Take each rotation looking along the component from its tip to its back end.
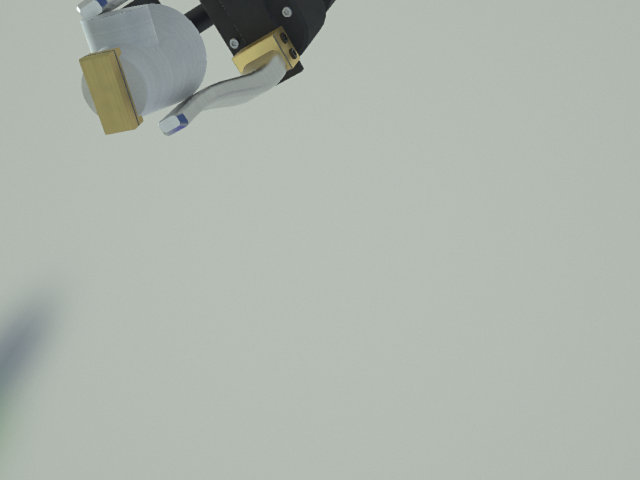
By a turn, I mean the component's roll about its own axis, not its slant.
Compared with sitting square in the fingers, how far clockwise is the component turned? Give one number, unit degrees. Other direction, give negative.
18.8

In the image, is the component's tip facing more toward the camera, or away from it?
toward

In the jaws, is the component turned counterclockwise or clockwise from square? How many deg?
clockwise, 18.8°
